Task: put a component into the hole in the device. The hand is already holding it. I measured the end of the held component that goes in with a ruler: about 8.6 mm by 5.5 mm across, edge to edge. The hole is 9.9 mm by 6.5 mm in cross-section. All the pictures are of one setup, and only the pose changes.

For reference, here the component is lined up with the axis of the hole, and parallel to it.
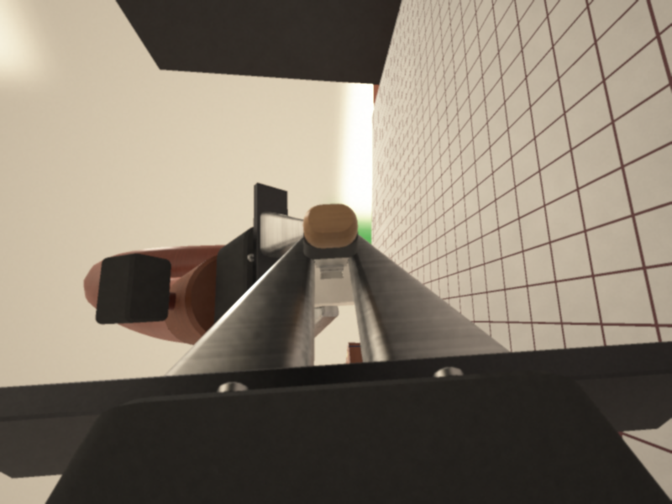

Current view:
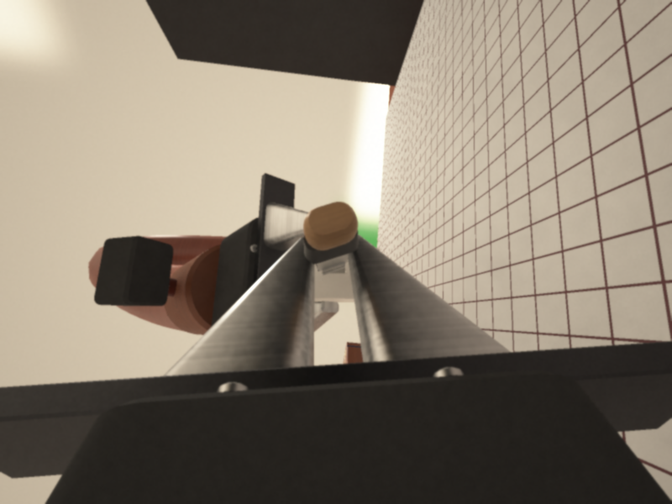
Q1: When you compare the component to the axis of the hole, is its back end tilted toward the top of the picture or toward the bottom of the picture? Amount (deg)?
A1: 0°
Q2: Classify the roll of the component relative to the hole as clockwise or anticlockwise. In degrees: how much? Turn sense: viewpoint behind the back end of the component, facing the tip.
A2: anticlockwise, 19°

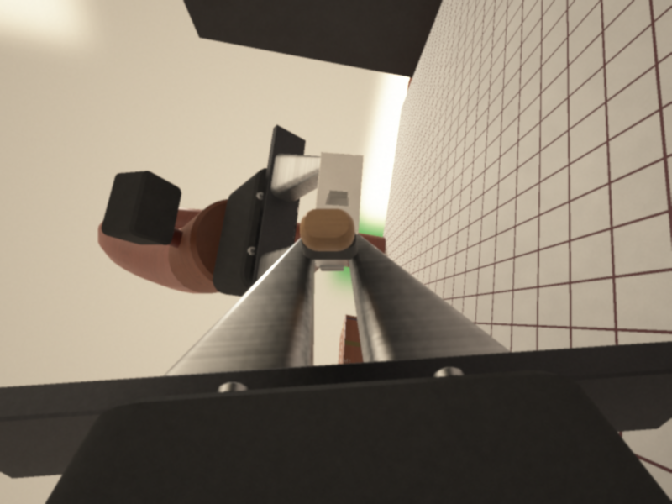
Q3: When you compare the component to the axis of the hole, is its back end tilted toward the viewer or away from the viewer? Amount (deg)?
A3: toward, 2°
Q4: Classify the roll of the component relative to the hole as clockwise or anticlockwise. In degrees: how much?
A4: anticlockwise, 5°

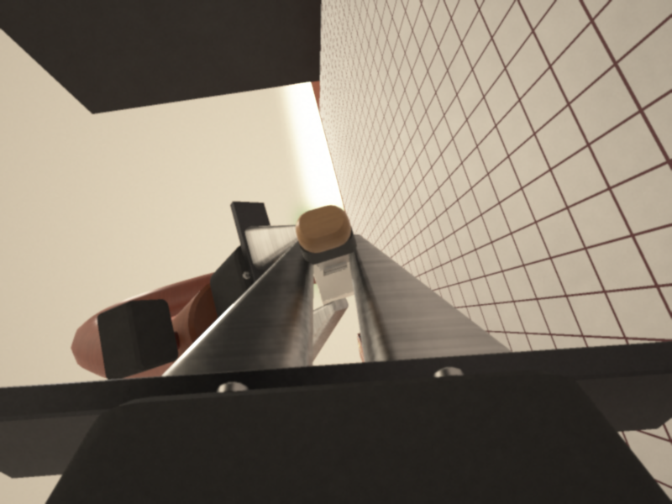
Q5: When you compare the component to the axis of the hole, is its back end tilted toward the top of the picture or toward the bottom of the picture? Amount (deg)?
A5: down, 1°
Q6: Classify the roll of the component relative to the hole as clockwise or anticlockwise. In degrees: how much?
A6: clockwise, 2°

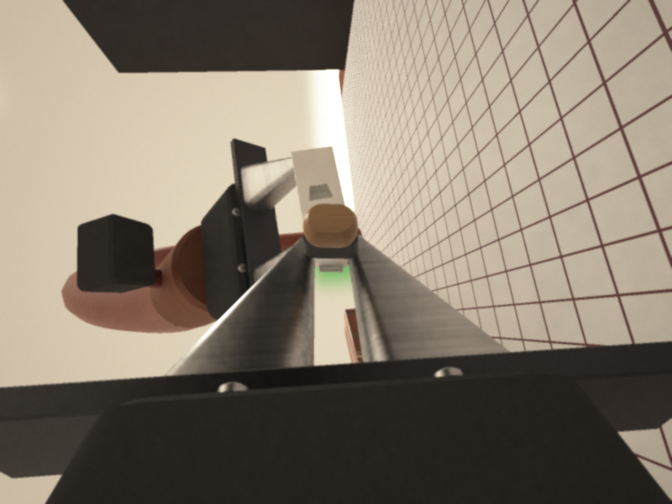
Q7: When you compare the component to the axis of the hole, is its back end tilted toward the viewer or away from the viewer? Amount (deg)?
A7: 0°
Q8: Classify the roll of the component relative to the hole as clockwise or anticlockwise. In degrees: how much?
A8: clockwise, 12°

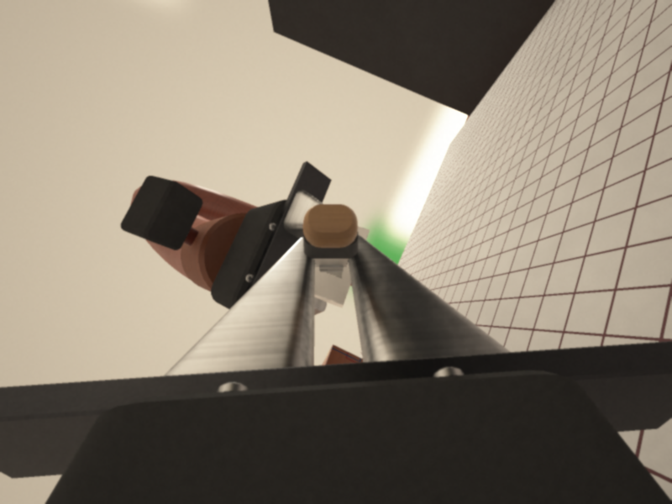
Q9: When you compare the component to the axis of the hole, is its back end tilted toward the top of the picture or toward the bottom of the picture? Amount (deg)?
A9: 0°
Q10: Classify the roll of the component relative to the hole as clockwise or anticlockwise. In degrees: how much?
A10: anticlockwise, 20°

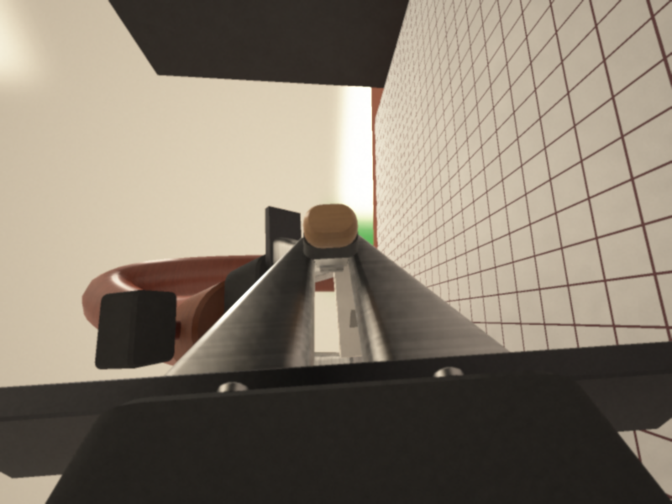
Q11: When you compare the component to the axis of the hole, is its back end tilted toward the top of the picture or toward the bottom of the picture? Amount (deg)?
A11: 0°
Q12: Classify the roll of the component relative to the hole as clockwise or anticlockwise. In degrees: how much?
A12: clockwise, 1°

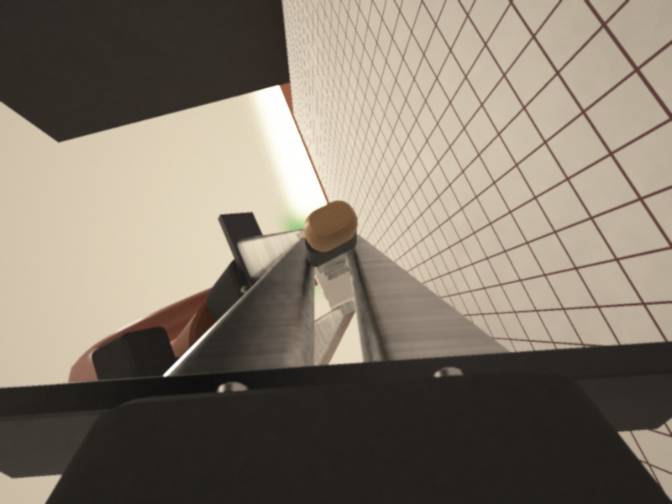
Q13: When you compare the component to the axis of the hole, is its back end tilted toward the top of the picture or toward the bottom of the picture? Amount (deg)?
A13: 0°
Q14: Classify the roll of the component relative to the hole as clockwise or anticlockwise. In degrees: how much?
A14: anticlockwise, 2°
